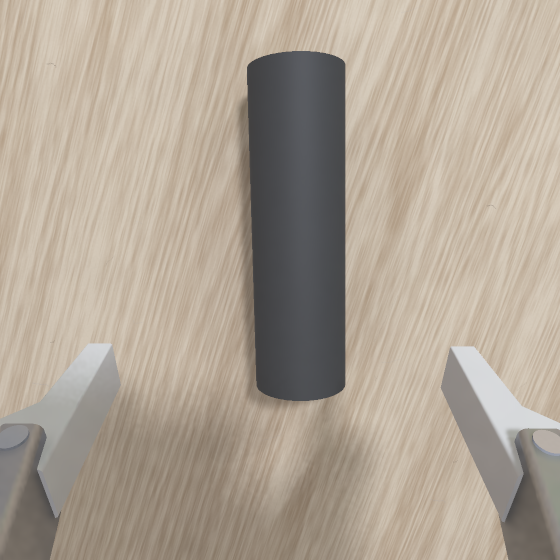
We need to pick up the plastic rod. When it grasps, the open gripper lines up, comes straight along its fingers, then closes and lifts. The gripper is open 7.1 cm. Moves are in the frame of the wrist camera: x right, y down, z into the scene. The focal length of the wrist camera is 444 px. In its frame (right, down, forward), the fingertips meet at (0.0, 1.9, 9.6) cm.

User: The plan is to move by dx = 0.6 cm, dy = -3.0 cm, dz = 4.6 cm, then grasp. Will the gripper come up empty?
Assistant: Yes.
